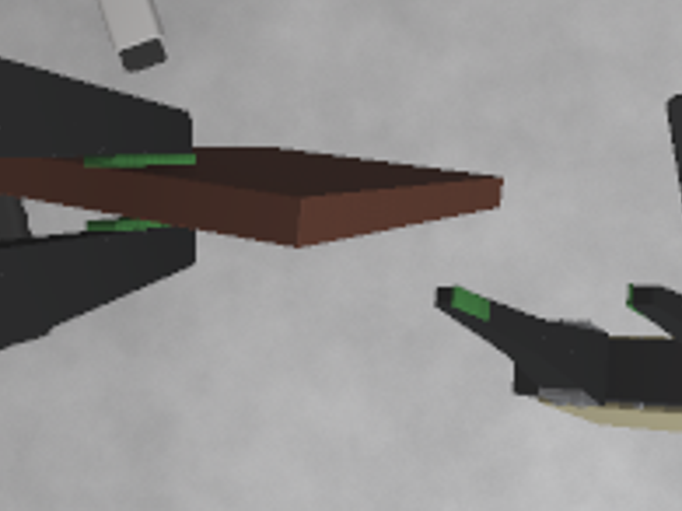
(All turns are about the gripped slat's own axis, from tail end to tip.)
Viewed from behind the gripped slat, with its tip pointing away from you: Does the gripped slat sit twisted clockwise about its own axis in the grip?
Yes
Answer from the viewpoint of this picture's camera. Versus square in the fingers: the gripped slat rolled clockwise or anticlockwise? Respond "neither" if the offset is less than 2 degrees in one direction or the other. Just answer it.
Clockwise
